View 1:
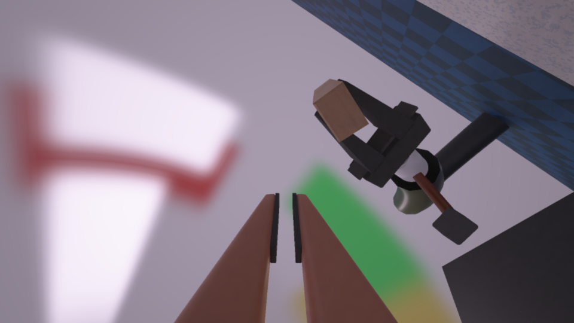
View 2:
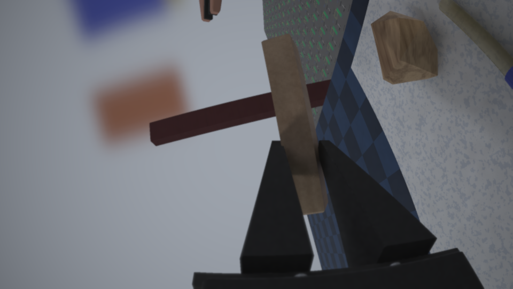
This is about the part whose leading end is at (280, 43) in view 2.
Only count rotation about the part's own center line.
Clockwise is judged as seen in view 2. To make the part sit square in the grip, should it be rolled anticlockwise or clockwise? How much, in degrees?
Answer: Clockwise, 20°
